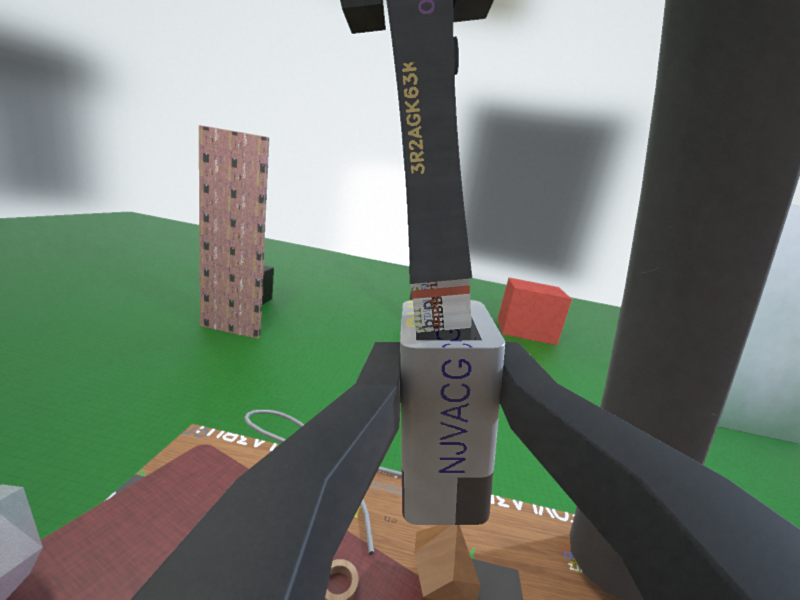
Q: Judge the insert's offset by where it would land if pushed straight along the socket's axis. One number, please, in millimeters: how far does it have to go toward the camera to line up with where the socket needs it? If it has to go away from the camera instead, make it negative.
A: +3 mm
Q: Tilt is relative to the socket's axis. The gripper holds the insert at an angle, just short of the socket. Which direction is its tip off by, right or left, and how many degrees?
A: Right, 6 degrees
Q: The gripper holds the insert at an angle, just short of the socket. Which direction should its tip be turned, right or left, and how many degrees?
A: Left, 6 degrees
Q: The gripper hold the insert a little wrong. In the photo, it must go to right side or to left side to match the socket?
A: Right side
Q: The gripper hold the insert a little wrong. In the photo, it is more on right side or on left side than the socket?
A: Left side
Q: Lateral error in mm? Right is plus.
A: -1 mm
